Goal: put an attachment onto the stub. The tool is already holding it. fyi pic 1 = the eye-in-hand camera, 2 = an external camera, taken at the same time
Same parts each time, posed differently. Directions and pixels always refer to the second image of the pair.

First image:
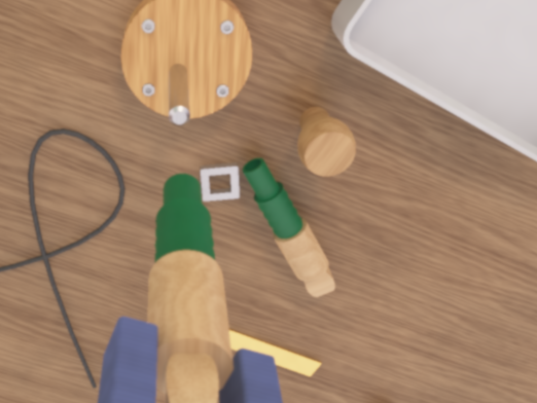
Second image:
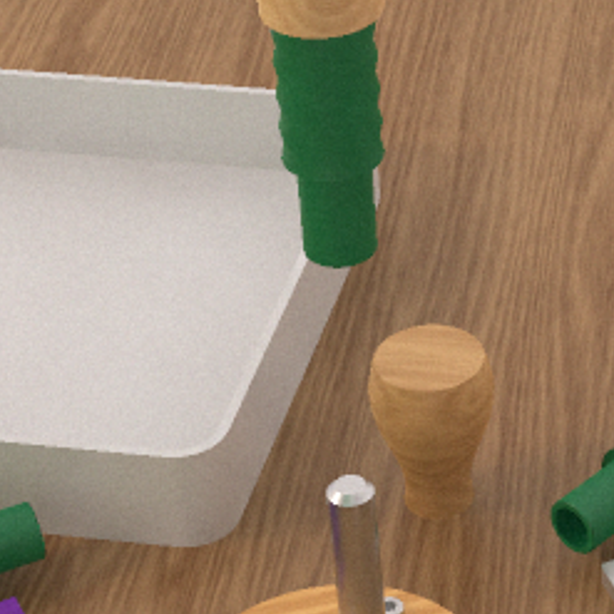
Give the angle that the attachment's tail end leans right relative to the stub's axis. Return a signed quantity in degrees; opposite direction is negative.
1
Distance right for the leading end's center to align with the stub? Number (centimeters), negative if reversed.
-0.26
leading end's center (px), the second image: (340, 247)

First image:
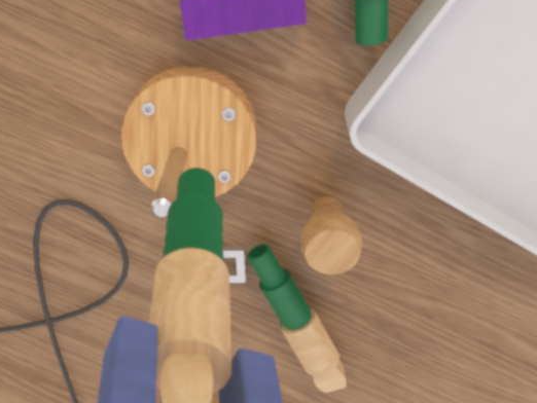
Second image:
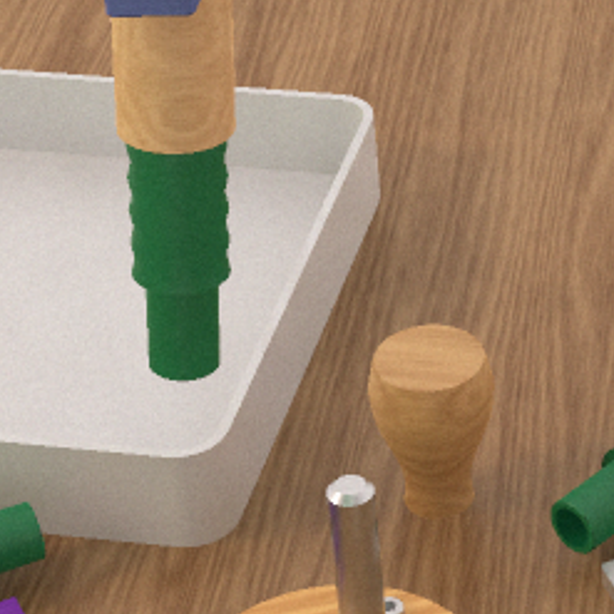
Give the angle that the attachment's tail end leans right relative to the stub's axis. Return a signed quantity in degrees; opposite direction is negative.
5
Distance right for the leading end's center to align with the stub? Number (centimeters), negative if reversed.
2.88
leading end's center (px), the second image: (184, 363)
